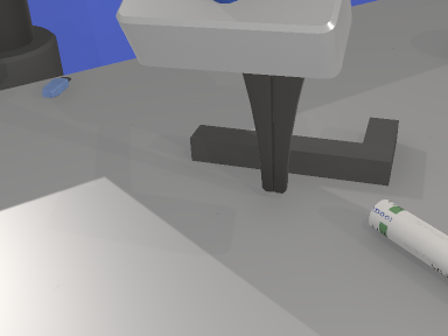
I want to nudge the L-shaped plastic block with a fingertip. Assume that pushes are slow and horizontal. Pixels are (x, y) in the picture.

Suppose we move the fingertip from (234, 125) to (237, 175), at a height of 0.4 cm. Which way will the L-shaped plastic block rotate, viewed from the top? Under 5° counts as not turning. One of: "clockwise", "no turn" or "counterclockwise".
counterclockwise
